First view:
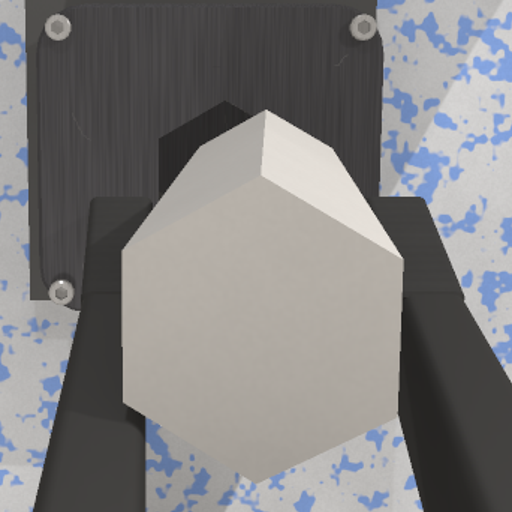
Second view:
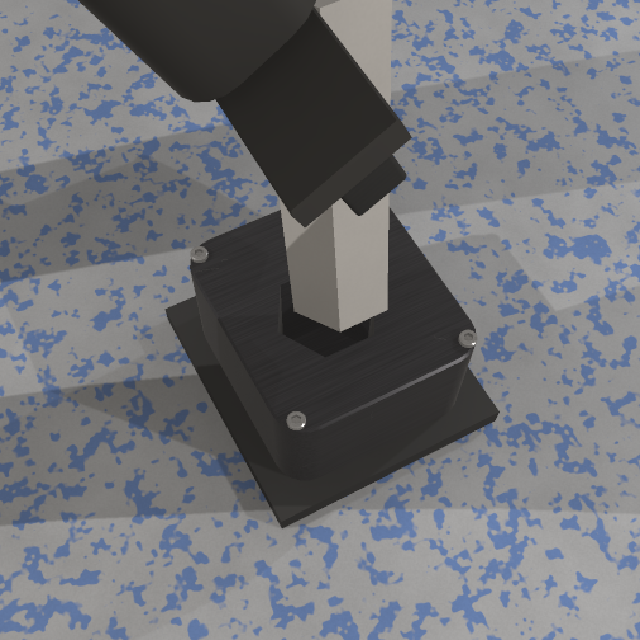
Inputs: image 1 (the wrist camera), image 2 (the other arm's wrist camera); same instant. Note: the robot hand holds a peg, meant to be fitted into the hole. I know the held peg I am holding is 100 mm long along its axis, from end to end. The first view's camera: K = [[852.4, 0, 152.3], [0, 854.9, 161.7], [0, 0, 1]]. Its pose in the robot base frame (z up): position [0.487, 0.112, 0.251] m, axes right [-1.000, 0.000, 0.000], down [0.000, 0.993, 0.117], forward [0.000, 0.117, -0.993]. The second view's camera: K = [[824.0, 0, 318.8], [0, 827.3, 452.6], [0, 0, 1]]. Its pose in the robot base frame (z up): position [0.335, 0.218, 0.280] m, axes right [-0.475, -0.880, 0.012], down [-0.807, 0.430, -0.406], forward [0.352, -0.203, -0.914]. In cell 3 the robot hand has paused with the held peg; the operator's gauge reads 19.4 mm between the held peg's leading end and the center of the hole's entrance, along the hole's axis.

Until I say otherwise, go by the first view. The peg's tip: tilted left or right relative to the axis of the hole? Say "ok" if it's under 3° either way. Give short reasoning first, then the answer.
Tip at [264, 184]
50 mm back along its center line: [262, 232]
If it were straight, that would be at [305, 230]
The difference has a component of 42.6 px left
At about 6.26 px/mm, that's 42.6 / 6.26 = 6.8 mm
Its rear end leans asin(6.8 / 50) = 8° that way, so its tip points right
Answer: right
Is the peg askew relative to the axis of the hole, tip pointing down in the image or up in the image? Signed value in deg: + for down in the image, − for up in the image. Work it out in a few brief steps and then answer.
Tip at [264, 184]
50 mm back along its center line: [262, 232]
If it were straight, that would be at [305, 230]
The difference has a component of 3.2 px down in the image
At about 6.18 px/mm, that's 3.2 / 6.18 = 0.5 mm
Its rear end leans asin(0.5 / 50) = 1° that way, so its tip points up in the image
Answer: -1
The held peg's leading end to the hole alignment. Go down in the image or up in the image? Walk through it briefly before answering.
Tip at [264, 184], hole at [224, 176]
Gap along the axis ≈ 19.4 mm
Pushed straight in, it lands at [254, 173]
Its miss has a component of 3.3 px up in the image
Scale that way ≈ 4.14 px/mm
Offset = 3.3 / 4.14 = 0.8 mm
Answer: down
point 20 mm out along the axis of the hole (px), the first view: [232, 189]
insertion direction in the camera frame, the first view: [0.00, -0.12, 0.99]
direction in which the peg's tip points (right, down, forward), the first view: [0.14, -0.13, 0.98]
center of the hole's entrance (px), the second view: [326, 309]
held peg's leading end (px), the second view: [341, 290]
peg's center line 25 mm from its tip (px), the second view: [337, 230]
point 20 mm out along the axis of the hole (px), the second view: [327, 273]
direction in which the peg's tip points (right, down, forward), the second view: [0.06, 0.51, 0.86]
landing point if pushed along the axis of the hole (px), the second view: [338, 324]
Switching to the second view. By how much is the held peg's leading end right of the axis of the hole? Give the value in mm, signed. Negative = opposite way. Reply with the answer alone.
4.3
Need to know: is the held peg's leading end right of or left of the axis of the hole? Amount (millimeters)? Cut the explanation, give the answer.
4.3 mm right
